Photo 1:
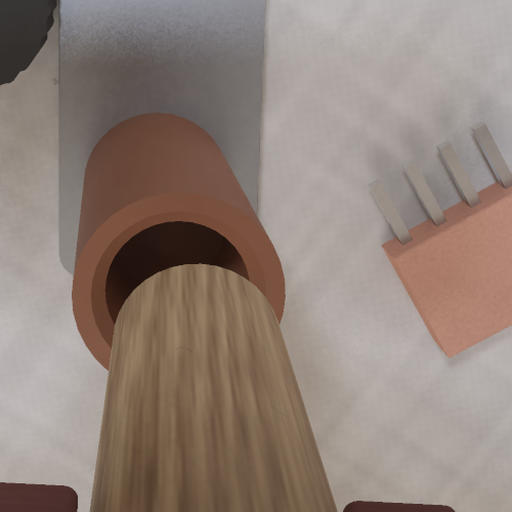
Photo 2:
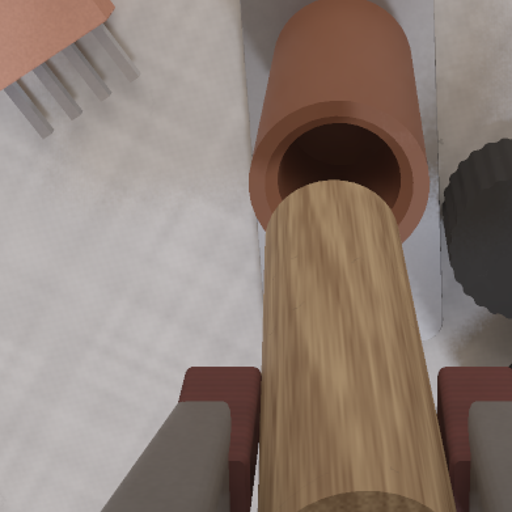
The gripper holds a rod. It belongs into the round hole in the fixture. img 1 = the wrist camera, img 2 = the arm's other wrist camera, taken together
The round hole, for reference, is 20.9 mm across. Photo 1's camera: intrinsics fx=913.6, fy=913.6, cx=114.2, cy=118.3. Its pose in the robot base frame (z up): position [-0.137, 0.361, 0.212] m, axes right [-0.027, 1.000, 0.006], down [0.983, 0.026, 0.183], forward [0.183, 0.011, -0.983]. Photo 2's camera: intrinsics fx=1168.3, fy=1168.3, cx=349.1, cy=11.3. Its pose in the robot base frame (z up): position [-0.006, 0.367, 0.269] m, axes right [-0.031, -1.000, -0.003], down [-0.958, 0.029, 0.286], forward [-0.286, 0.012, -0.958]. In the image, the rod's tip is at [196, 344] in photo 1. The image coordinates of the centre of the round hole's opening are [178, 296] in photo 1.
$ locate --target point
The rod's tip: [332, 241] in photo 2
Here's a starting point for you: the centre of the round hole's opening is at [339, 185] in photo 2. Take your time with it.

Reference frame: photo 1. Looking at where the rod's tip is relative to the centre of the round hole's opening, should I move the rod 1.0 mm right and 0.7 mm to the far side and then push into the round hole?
No. That move goes the wrong way. Tilt the rod's rear end 3° right, pivoting on its leading end. Shift the rod 1.0 mm left and 0.7 mm to the far side. Then slide it straight in.

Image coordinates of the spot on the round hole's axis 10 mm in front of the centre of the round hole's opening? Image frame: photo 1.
[184, 324]

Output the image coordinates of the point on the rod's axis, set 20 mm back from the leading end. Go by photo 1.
[203, 427]

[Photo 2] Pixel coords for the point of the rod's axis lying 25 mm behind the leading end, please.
[340, 332]

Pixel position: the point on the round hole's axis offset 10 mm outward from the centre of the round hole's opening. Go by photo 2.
[338, 212]

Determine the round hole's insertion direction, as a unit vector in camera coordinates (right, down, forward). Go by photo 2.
[0.00, -0.29, 0.96]

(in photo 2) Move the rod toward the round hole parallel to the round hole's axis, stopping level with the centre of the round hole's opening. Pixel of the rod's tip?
[334, 190]

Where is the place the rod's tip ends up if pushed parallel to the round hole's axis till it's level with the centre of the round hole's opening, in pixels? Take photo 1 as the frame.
[184, 290]

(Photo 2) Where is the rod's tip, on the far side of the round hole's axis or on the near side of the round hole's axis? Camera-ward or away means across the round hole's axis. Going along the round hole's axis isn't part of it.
far side

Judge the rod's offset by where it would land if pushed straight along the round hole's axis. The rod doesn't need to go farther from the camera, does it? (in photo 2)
No, it doesn't.

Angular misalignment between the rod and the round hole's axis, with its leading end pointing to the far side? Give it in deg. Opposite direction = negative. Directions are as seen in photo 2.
0
